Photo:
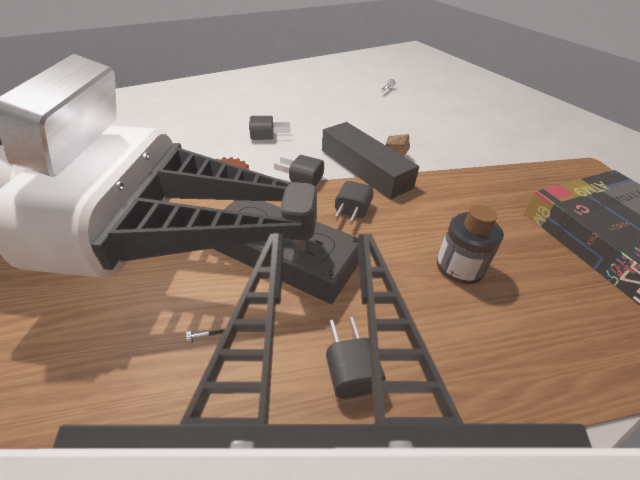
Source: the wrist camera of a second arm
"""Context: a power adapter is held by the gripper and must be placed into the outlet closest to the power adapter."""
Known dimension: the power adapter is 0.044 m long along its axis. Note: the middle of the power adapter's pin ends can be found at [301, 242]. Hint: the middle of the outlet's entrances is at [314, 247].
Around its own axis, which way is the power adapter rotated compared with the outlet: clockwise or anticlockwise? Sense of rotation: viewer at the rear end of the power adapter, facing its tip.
anticlockwise
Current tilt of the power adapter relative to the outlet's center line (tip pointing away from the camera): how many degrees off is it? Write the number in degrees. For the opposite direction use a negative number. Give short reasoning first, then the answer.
If it were straight, the power adapter would be seen about 46° from end-on
It's seen about 39° from end-on
Its rear end leans 46 - 39 = 7° nearer to the camera, so its tip points further from the camera
Final answer: 7
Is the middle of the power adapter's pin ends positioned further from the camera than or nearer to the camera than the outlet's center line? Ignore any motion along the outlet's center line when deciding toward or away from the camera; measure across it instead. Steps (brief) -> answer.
Tip at [301, 242], outlet at [314, 247]
Gap along the axis ≈ 2.1 mm
Pushed straight in, it lands at [301, 244]
Its miss has a component of 2.6 px further from the camera
Scale that way ≈ 1.0 px/mm
Offset = 2.6 / 1.0 = 2.6 mm
Final answer: further
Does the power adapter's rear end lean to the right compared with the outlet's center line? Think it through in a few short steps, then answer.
Tip at [301, 242]
30 mm back along its center line: [299, 213]
If it were straight, that would be at [302, 208]
The difference has a component of 1.9 px to the left
At about 1.57 px/mm, that's 1.9 / 1.57 = 1.2 mm
Its rear end leans asin(1.2 / 30) = 2° that way, so its tip points to the right
Final answer: no
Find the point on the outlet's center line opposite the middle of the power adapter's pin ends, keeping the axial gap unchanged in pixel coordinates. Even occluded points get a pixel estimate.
[314, 245]
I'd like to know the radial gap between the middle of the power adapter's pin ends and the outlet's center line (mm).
9.5 mm
